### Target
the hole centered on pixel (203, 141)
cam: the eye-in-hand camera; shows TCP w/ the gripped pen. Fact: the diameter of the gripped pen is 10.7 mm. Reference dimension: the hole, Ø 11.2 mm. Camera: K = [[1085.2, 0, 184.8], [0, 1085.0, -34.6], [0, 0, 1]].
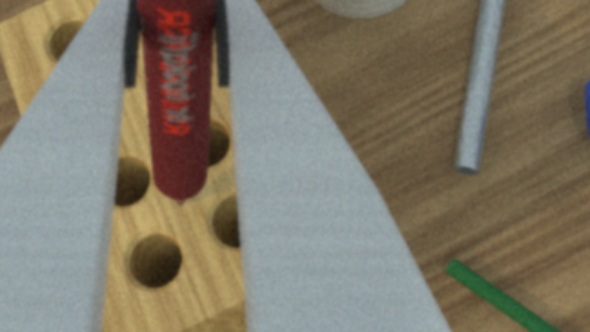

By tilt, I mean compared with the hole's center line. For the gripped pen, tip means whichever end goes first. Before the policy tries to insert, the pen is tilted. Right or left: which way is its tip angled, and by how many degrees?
Left, 14 degrees

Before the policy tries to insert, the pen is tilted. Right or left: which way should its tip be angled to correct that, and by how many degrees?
Right, 14 degrees

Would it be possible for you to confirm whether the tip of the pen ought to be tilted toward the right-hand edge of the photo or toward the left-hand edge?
It ought to be tilted toward the right-hand edge.

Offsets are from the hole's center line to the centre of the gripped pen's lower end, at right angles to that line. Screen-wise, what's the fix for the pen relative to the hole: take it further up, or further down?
Take it further up on the screen.

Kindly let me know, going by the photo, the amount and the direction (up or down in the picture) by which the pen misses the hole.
Down, 13.5 mm

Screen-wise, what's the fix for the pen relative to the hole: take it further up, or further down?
Take it further up on the screen.

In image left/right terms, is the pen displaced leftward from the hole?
Yes

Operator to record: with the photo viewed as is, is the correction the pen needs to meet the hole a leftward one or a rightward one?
Rightward
